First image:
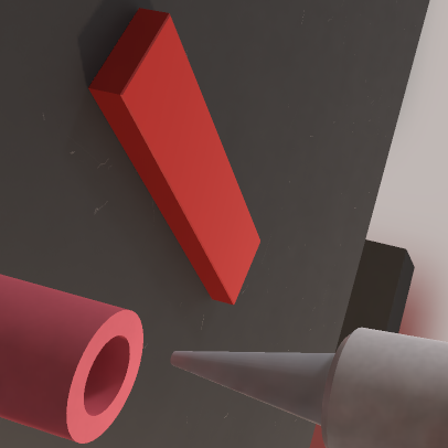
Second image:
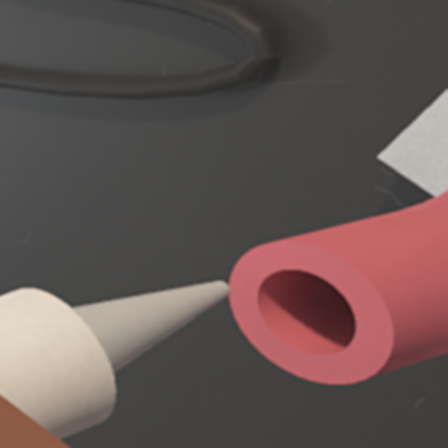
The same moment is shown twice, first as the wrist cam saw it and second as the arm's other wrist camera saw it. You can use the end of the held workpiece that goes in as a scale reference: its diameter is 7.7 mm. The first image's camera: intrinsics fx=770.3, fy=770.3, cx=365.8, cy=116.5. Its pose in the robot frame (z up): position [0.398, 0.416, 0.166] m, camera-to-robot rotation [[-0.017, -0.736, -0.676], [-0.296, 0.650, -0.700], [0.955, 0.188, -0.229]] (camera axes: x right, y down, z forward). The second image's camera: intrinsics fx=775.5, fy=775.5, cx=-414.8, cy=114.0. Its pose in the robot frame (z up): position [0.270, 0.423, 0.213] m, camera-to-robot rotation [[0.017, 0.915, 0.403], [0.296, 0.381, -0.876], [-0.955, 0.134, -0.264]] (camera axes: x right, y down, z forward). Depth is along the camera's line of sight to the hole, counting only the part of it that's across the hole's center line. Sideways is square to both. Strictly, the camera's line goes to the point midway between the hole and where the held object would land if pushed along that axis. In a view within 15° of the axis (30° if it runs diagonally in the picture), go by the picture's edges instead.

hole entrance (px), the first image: (107,375)
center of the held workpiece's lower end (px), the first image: (174,357)
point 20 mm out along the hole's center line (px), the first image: (278,426)
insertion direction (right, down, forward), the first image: [-0.95, -0.19, 0.23]
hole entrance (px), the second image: (304,311)
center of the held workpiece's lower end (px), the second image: (222,288)
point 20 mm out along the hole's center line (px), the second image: (153,354)
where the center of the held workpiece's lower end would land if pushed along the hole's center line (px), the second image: (261,278)
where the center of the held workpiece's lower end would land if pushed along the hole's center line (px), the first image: (130,345)
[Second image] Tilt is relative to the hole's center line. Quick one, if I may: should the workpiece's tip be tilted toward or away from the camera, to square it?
Away
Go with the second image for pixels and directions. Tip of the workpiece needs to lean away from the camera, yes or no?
Yes
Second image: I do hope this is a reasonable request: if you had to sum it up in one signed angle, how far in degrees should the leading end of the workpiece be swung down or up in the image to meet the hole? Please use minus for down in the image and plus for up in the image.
-5.1°
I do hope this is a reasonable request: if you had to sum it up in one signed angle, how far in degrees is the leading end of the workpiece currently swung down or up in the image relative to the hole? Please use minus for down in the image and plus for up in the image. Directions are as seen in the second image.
+5.1°
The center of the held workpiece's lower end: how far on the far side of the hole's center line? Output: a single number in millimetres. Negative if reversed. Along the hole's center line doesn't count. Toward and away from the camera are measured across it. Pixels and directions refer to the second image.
+2
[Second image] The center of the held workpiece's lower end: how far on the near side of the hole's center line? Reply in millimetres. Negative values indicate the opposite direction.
-2
